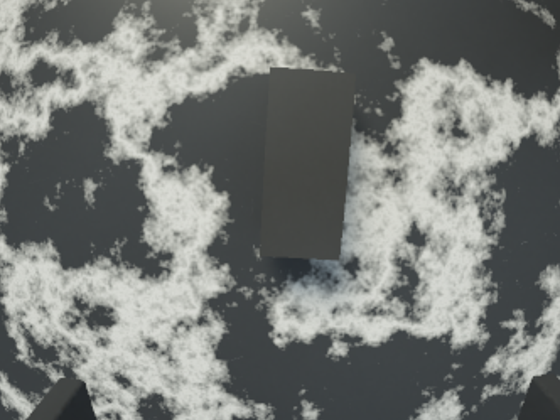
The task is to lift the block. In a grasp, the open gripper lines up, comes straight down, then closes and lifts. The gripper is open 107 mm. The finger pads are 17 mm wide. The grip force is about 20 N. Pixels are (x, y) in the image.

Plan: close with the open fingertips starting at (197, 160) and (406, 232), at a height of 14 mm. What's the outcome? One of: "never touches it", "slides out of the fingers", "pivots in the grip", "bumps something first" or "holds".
holds
